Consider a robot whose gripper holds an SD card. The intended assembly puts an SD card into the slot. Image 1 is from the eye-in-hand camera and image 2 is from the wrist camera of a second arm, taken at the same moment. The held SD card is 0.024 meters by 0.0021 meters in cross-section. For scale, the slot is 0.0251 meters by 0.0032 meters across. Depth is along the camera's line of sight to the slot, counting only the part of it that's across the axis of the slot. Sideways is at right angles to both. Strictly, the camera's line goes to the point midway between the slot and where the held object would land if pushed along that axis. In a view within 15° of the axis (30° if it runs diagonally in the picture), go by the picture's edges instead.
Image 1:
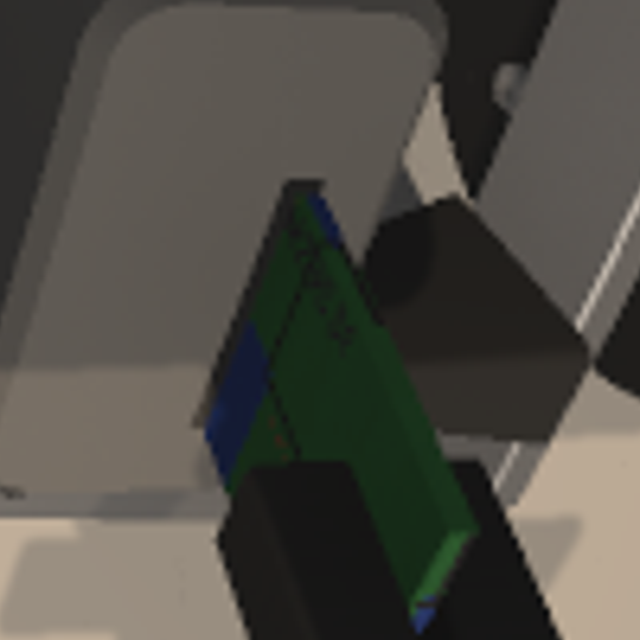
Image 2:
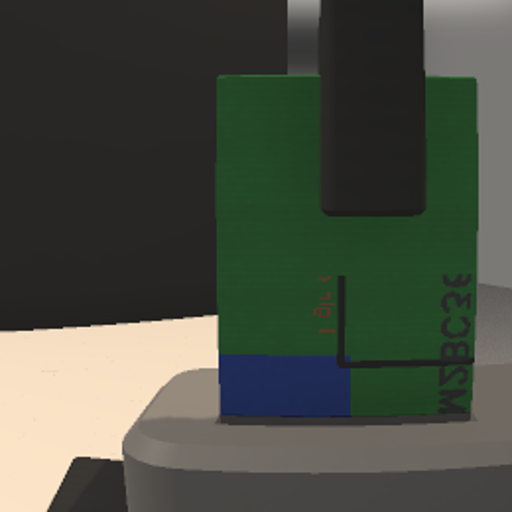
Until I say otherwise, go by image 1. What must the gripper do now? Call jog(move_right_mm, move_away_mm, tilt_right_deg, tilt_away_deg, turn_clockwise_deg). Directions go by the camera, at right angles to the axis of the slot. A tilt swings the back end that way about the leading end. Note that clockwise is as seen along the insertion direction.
jog(-0.1, -0.2, 0, 0, 0)
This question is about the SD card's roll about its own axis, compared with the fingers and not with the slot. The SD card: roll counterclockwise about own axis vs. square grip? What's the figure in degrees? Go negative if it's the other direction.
-0.4
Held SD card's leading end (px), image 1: (260, 317)
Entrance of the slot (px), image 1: (255, 309)
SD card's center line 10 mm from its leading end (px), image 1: (300, 413)
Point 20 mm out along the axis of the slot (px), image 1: (337, 510)
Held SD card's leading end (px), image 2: (346, 413)
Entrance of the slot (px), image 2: (347, 420)
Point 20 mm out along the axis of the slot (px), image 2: (348, 214)
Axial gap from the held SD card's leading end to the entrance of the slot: 1 mm
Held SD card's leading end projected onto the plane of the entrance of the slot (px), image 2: (346, 420)
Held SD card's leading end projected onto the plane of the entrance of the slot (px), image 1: (257, 310)
